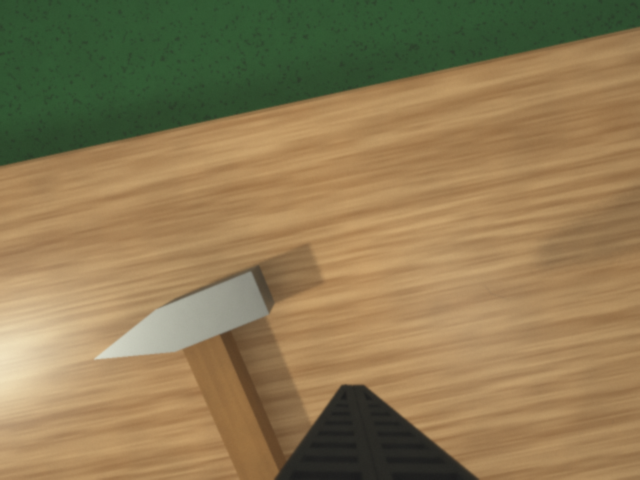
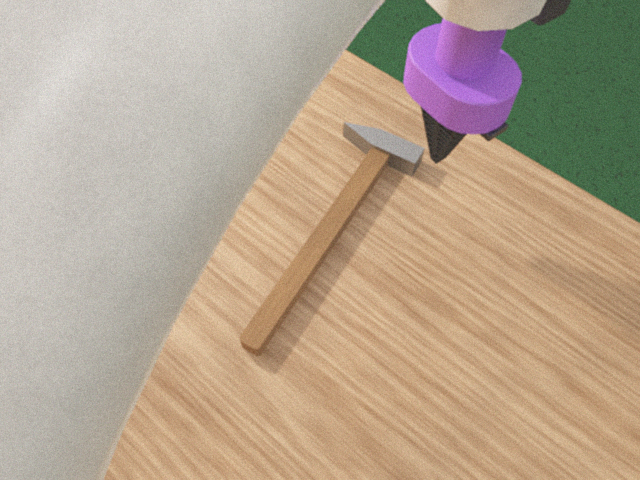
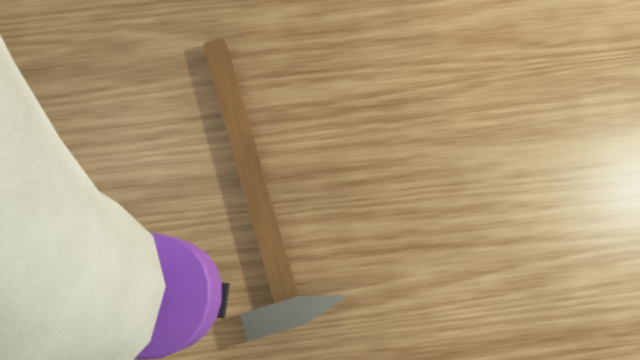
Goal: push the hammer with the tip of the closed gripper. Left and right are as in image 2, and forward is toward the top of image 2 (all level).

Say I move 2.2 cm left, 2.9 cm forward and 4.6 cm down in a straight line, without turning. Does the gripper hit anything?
No
